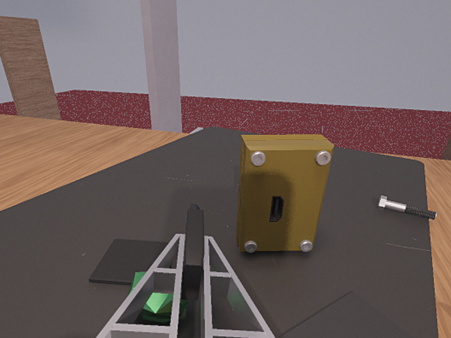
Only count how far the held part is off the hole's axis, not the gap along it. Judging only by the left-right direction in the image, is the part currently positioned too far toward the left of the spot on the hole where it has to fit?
Yes
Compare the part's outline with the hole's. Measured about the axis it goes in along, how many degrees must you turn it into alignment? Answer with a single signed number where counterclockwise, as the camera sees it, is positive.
+7 degrees
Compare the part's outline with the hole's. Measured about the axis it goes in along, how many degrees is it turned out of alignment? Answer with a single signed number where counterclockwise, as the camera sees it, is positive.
-7 degrees
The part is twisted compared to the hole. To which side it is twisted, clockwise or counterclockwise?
Clockwise
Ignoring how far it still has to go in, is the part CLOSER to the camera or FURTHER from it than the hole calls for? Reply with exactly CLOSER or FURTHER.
CLOSER
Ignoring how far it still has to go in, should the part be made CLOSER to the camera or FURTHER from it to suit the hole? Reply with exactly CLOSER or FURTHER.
FURTHER
